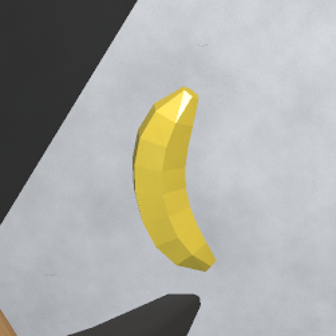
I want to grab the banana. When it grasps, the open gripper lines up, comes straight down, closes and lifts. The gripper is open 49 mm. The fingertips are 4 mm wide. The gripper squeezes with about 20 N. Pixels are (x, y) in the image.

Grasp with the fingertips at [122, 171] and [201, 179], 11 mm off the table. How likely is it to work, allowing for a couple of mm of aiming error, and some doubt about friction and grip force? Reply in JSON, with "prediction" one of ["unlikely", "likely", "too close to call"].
{"prediction": "likely"}
